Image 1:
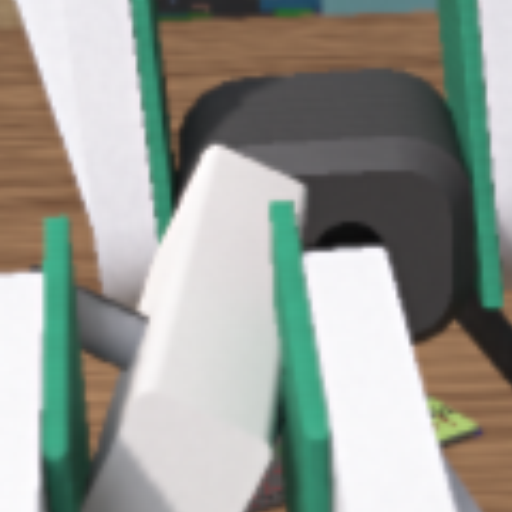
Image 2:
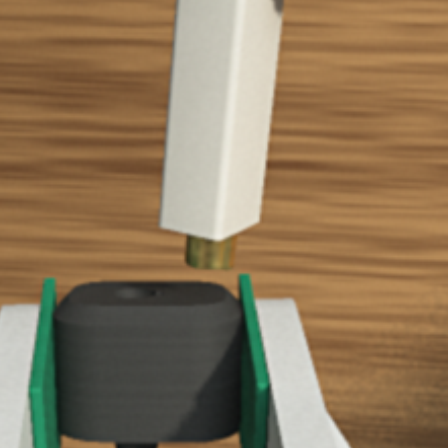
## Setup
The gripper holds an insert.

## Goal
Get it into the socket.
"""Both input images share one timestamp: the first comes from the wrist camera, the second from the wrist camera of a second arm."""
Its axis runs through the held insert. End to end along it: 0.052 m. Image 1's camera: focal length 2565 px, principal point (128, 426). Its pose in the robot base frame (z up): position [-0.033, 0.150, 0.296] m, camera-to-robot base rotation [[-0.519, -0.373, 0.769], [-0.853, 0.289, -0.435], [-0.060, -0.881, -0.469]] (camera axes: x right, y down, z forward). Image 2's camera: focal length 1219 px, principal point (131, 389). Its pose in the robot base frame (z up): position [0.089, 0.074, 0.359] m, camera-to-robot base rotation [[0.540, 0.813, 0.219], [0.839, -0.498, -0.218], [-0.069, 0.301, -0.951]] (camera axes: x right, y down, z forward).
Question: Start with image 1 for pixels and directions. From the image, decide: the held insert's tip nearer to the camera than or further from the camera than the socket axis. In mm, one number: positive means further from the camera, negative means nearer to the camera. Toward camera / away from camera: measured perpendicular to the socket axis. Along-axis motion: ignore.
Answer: -7
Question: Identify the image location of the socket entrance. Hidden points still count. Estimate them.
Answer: (349, 254)
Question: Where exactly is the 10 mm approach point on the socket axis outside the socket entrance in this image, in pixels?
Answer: (358, 313)
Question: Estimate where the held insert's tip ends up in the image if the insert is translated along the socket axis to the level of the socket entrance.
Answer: (232, 183)
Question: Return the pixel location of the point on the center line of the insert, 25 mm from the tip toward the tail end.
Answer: (207, 326)
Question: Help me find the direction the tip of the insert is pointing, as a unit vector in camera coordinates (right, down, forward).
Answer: [0.11, -0.37, 0.92]
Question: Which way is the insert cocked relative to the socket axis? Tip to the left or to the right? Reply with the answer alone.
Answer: right
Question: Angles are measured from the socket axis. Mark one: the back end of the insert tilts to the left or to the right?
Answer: left
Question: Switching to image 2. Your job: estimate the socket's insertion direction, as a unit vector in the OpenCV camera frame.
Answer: [0.01, 0.96, 0.29]
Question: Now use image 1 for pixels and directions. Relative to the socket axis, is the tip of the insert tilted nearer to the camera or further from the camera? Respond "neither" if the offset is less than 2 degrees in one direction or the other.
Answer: further
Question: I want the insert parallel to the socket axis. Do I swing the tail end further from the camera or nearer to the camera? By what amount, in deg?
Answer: 7 degrees further
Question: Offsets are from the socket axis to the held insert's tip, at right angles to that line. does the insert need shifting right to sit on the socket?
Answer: yes
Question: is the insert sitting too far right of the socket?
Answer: no
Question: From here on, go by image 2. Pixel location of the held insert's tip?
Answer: (205, 263)
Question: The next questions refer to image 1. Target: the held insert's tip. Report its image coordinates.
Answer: (234, 209)
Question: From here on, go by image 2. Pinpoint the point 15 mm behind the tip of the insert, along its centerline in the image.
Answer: (218, 131)
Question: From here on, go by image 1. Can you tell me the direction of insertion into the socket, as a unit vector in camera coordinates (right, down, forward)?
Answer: [0.01, -0.48, 0.88]
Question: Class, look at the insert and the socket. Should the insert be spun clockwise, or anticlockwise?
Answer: anticlockwise
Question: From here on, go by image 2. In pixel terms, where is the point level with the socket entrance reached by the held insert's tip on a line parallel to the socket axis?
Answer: (205, 305)
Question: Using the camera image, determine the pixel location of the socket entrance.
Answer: (134, 293)
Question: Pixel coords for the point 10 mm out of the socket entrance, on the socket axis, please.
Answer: (133, 209)
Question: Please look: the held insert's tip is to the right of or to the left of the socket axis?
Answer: right
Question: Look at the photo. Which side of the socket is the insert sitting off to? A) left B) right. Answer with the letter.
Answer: B
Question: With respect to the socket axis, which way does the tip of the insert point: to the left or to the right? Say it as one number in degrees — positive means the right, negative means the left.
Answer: -5
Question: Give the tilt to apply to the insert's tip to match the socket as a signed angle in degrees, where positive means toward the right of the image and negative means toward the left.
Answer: +5°
